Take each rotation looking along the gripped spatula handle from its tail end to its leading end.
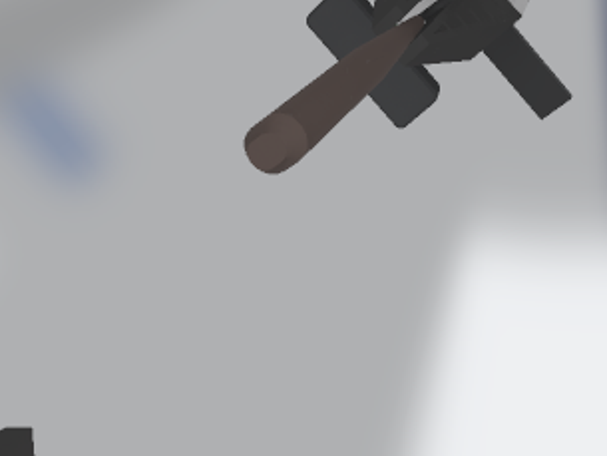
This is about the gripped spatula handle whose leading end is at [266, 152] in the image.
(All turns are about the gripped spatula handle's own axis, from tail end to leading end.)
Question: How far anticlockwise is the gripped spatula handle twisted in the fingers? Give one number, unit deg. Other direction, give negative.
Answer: 7
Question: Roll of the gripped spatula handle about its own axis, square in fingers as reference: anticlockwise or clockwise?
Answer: anticlockwise
